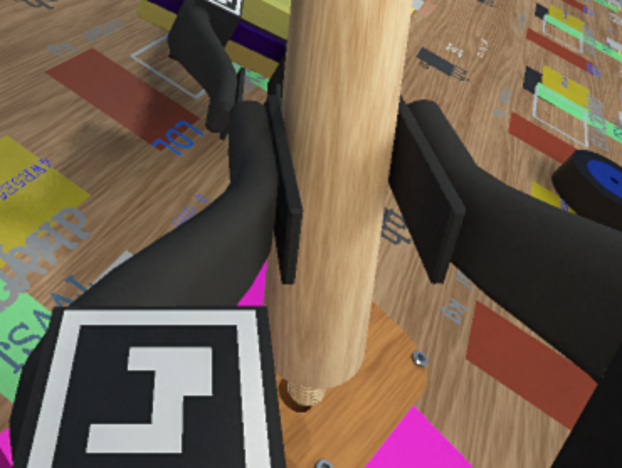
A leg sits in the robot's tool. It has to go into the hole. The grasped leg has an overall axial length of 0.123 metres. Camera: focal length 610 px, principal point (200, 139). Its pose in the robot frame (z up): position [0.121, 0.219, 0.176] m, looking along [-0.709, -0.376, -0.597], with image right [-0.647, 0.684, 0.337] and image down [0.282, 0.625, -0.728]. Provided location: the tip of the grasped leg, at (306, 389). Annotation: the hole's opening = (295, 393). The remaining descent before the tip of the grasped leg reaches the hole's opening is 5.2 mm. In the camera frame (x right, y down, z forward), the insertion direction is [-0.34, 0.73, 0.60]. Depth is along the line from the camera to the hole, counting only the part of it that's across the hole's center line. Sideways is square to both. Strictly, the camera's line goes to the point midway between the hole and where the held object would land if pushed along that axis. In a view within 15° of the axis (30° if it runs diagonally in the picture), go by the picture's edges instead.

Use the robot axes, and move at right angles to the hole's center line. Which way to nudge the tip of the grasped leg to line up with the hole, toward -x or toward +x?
-x
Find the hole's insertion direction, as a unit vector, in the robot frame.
[0.00, 0.00, -1.00]
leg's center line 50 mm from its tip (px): (325, 216)
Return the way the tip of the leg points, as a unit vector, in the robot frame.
[-0.21, 0.31, -0.93]
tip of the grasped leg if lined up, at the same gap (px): (306, 382)
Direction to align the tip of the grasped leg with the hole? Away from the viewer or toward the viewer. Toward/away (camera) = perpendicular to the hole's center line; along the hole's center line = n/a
away
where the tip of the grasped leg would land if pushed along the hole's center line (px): (295, 401)
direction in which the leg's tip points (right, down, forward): [0.04, 0.81, 0.59]
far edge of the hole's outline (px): (305, 382)
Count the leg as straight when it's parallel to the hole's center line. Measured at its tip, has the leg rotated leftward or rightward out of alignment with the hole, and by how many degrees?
Rightward, 18°
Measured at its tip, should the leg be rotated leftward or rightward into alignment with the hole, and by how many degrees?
Leftward, 18°
